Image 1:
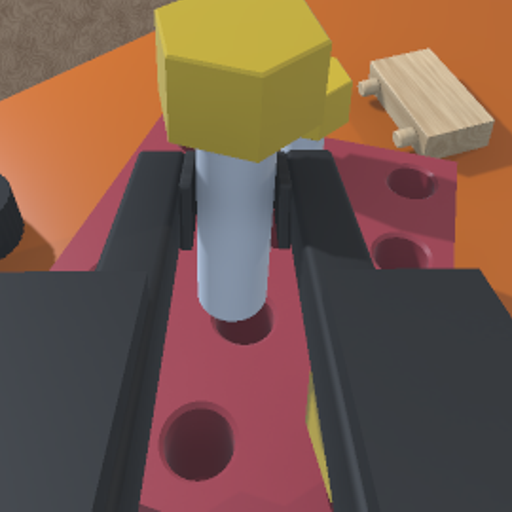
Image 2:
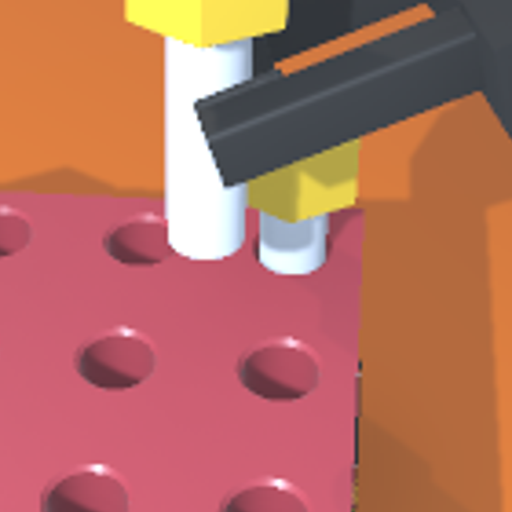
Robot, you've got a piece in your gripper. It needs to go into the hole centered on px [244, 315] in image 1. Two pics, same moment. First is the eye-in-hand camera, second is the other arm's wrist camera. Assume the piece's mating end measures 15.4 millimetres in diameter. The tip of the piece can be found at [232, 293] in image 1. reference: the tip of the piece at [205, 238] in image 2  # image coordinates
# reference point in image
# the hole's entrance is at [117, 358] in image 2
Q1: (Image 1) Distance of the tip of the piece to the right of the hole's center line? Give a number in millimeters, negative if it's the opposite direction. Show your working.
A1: Tip at [232, 293], hole at [244, 315]
Gap along the axis ≈ 33.0 mm
Pushed straight in, it lands at [232, 382]
Its miss has a component of 11.5 px left
Scale that way ≈ 3.79 px/mm
Offset = 11.5 / 3.79 = 3.0 mm
So: -3.0
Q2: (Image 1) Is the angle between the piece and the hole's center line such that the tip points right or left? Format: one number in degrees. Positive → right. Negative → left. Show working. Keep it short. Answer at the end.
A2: Tip at [232, 293]
50 mm back along its center line: [237, 117]
If it were straight, that would be at [231, 111]
The difference has a component of 6.5 px right
At about 5.42 px/mm, that's 6.5 / 5.42 = 1.2 mm
Its tail end leans asin(1.2 / 50) = 1° that way, so its tip points left
So: -1
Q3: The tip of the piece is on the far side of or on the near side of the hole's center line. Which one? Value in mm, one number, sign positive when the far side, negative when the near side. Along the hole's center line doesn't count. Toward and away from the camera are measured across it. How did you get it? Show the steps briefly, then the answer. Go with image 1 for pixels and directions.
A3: Image 1: tip at [232, 293], hole at [244, 315]
Image 2: tip at [205, 238], hole at [117, 358]
Let g be the gap along the axis, d the offset away from image 1's camera, and s the offset to the right in image 1
s ≈ -3.0 mm
In image 1 it looks 4.6 mm out along the axis: 0.61 g + 0.79 d + 0.01 s = 4.6
In image 2 it looks 19.8 mm across the axis (right is positive): -1.0 d - 0.09 s = 19.8
Solving: g = 32.9 mm, d = -19.5 mm
So: -19.5
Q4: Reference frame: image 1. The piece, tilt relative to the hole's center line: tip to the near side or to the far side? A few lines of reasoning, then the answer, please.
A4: If it were straight, the piece would be seen about 39° from end-on
It's seen about 37° from end-on
Its tail end leans 39 - 37 = 2° to the near side, so its tip points to the far side
So: far side
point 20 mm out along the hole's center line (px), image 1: [244, 265]
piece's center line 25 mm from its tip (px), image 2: [207, 134]
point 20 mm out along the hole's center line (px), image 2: [111, 290]
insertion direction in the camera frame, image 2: [0.06, 0.70, 0.71]
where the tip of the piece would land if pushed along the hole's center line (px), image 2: [208, 354]
